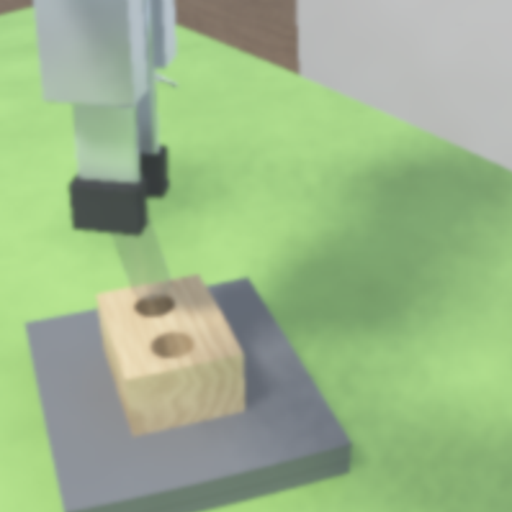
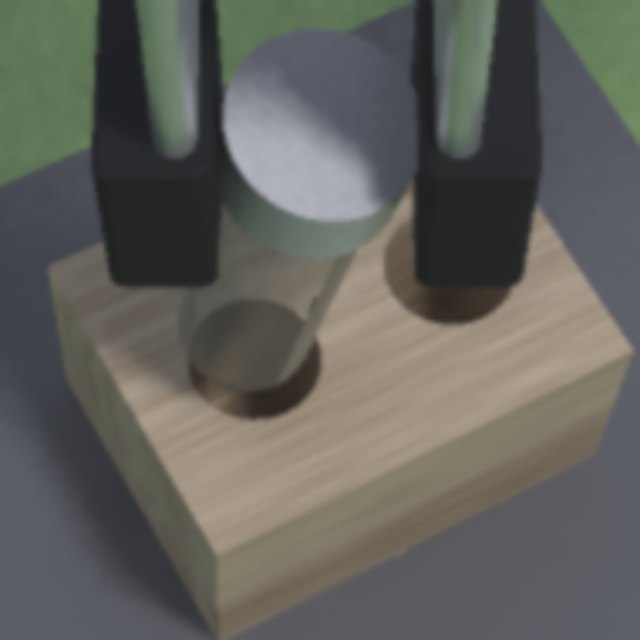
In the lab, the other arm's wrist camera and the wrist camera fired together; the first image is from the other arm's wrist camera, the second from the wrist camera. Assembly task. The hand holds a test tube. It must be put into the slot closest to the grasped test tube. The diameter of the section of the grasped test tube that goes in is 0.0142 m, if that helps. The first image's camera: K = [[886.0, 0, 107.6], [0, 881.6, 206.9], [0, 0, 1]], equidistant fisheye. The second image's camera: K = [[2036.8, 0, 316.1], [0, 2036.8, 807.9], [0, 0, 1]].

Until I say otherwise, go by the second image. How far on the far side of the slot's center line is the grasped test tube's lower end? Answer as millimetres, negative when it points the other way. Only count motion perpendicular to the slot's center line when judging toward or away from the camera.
0

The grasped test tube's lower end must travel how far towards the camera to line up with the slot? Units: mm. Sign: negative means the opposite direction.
0

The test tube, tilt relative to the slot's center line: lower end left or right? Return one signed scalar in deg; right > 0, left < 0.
-8

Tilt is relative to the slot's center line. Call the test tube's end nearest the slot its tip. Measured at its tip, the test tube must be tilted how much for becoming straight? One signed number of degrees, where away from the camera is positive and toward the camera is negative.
-9°
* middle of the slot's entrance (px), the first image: (154, 305)
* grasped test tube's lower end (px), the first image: (152, 287)
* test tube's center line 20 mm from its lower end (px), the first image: (137, 243)
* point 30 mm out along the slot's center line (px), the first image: (147, 232)
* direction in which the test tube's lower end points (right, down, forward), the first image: [0.30, 0.80, 0.53]
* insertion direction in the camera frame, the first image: [0.11, 0.88, 0.47]
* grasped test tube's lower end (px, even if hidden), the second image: (243, 329)
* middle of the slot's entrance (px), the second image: (254, 359)
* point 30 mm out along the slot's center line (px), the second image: (256, 199)
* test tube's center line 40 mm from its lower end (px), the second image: (311, 157)
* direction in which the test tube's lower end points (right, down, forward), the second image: [-0.18, 0.14, 0.97]
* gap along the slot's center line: 7 mm
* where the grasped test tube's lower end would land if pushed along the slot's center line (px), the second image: (243, 361)
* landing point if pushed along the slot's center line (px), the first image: (154, 303)

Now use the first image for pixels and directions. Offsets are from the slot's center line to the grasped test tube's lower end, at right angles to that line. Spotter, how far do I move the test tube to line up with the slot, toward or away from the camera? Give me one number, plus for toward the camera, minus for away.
+1 mm

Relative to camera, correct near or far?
Near

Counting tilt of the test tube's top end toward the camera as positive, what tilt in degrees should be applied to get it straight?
-5°

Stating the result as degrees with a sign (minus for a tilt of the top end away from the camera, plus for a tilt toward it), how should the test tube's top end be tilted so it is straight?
-5°
